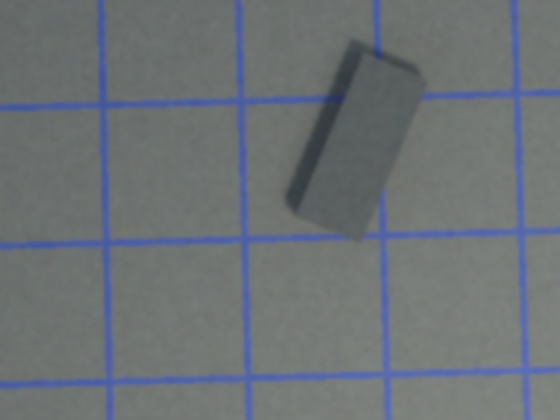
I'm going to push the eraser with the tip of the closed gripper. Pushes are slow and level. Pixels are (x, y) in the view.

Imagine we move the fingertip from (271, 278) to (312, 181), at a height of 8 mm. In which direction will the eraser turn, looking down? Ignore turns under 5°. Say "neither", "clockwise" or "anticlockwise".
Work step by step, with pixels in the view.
In the view, it goes mostly up.
The center of mass is at (362, 149).
The push's line passes left of the center of mass.
Pushing up, left of the center of mass, turns it clockwise.
Answer: clockwise
